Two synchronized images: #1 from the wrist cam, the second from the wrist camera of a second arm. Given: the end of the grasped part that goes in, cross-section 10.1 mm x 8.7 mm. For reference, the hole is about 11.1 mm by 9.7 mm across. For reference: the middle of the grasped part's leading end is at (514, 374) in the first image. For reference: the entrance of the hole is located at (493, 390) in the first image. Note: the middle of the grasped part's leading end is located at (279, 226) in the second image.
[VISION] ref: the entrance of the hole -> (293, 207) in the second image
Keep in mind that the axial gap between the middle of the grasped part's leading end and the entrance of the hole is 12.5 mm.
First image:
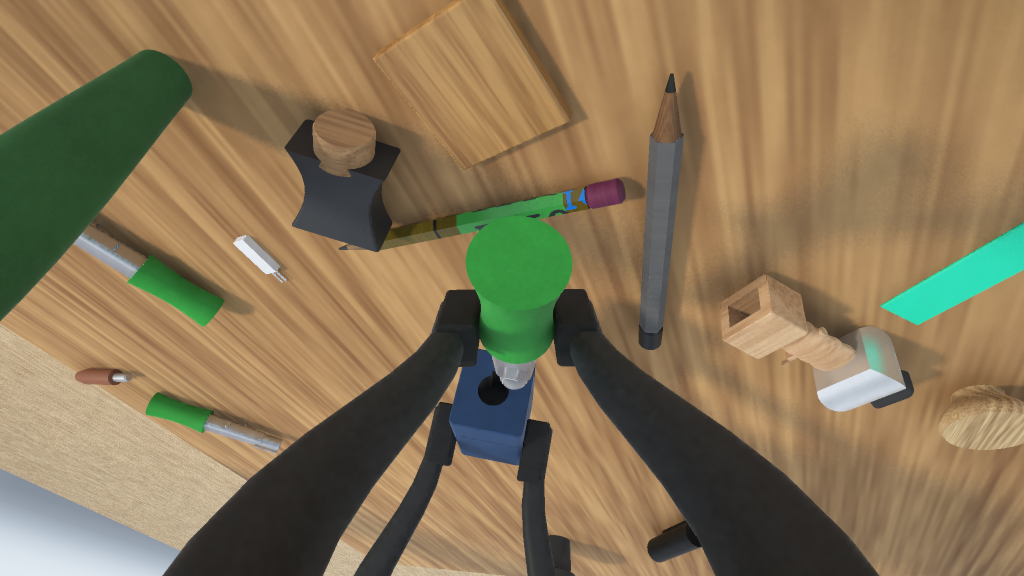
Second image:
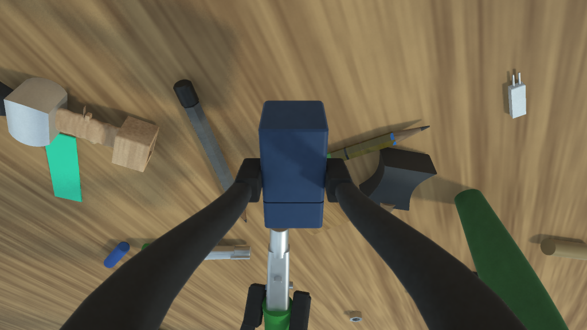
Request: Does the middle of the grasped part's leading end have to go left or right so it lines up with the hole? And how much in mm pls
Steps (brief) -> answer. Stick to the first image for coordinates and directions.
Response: Tip at (514, 374), hole at (493, 390)
Gap along the axis ≈ 12.5 mm
Pushed straight in, it lands at (514, 388)
Its miss has a component of 21.2 px right
Scale that way ≈ 3.23 px/mm
Offset = 21.2 / 3.23 = 6.6 mm
Final answer: left, 6.6 mm
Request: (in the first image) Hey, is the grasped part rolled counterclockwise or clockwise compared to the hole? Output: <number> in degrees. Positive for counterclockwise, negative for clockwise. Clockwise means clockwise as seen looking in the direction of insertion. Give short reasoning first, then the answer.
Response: Across its tip, its midline runs from (500, 372) to (528, 377)
Matched to the hole, that would run from (500, 372) to (528, 377)
So it's rolled about 0°
Final answer: 0
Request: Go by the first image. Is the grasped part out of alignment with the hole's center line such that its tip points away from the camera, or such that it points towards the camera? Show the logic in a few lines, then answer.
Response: Tip at (514, 374)
50 mm back along its center line: (516, 325)
If it were straight, that would be at (513, 294)
The difference has a component of 30.2 px towards the camera
At about 4.29 px/mm, that's 30.2 / 4.29 = 7.0 mm
Its back end leans asin(7.0 / 50) = 8° that way, so its tip points away from the camera
Final answer: away
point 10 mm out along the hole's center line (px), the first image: (492, 379)
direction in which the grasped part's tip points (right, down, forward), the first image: [0.00, 0.35, 0.94]
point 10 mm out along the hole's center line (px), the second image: (293, 224)
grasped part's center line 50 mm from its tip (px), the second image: (277, 306)
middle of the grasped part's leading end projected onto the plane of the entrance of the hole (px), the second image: (278, 204)
